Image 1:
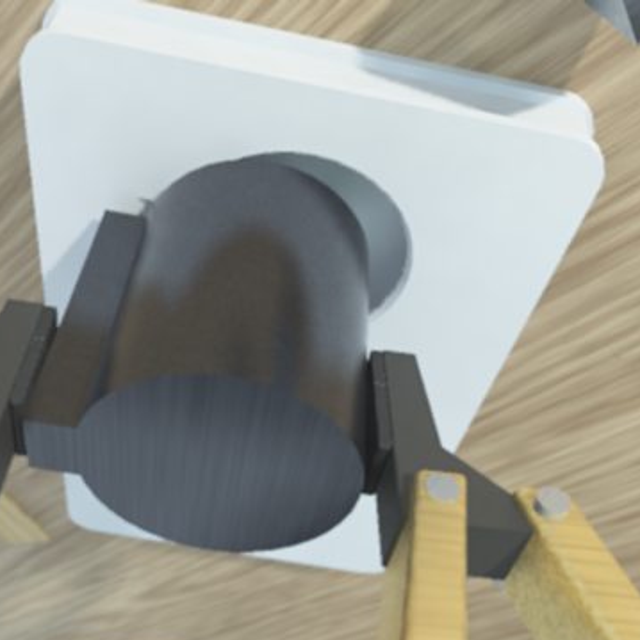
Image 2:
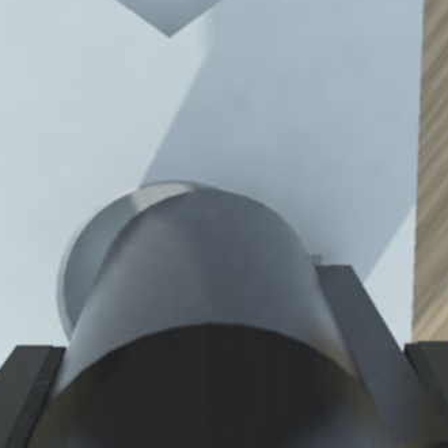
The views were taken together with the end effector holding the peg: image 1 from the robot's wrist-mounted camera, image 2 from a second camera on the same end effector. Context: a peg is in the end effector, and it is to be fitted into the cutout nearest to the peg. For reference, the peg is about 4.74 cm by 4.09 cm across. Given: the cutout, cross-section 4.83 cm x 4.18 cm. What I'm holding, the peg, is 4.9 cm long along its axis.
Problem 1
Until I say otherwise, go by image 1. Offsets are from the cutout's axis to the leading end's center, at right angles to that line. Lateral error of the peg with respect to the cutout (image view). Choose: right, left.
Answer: Left
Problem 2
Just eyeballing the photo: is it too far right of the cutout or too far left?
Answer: It's too far left.
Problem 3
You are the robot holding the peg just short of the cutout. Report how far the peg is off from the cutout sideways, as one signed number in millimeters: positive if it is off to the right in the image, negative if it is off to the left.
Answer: -6 mm
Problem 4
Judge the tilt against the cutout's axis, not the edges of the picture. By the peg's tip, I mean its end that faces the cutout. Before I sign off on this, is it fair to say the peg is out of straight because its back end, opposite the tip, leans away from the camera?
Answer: No
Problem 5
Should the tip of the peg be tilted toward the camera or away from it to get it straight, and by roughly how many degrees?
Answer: Toward the camera, 2°
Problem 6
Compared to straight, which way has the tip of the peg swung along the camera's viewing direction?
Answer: Away from the camera
